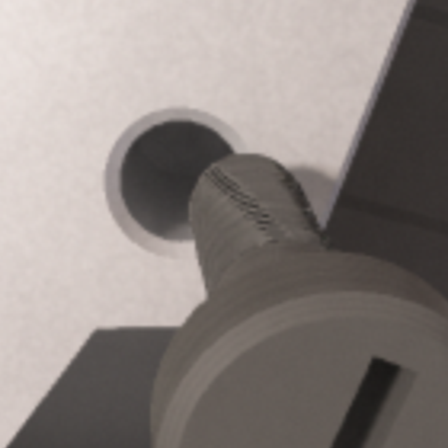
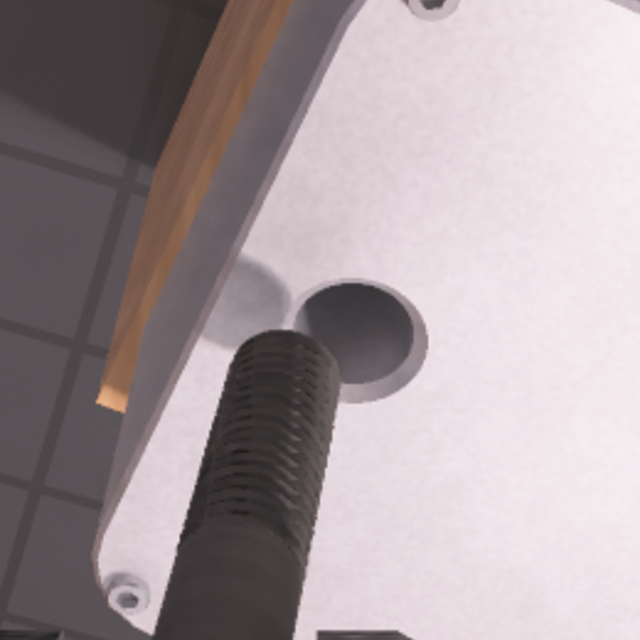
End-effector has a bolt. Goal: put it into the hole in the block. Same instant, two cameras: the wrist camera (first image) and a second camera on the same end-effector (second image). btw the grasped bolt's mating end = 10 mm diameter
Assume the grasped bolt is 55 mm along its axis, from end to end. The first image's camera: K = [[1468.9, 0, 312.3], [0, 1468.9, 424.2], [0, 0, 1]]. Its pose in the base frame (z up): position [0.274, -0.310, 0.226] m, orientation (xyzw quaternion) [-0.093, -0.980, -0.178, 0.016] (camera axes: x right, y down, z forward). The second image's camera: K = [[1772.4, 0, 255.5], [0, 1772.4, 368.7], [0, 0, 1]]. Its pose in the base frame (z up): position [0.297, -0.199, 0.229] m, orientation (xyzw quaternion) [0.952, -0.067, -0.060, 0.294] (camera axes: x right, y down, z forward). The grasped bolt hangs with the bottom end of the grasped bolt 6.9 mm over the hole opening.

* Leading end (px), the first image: (246, 208)
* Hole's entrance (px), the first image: (181, 184)
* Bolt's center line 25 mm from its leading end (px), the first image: (278, 297)
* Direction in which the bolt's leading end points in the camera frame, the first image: [-0.13, -0.38, 0.91]
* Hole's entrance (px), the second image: (352, 342)
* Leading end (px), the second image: (285, 375)
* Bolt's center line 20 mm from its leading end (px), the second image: (253, 512)
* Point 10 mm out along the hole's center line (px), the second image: (349, 407)
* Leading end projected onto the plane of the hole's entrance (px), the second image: (290, 331)
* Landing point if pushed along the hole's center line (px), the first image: (245, 192)
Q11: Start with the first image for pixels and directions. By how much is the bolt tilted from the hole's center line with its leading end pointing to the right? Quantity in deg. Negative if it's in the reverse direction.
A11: -3.7
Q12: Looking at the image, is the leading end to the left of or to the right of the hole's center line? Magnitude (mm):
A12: Right, 5.7 mm
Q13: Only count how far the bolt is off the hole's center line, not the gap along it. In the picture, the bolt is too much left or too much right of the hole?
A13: Too much right
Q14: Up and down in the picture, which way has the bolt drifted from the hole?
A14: Down
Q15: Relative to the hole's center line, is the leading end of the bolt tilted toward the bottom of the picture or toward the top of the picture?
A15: Up
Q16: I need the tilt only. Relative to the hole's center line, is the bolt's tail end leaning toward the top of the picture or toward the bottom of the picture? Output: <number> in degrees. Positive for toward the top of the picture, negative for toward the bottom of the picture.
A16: -2.4
